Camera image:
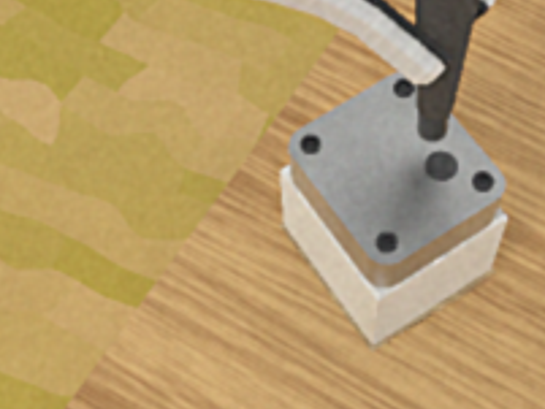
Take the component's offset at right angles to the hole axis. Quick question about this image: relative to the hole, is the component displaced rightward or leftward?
It's displaced leftward.
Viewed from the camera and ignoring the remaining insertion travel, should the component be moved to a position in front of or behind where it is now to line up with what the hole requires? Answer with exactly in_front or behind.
in_front
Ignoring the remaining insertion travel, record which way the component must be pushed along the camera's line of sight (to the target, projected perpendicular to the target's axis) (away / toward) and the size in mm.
Toward, 3.4 mm
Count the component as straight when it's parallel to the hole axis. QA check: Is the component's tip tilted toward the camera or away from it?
The tip is tilted 2° toward the camera.
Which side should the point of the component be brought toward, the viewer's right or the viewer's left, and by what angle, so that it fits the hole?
The viewer's left, 2°
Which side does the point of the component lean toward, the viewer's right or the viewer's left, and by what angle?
The viewer's right, 2°
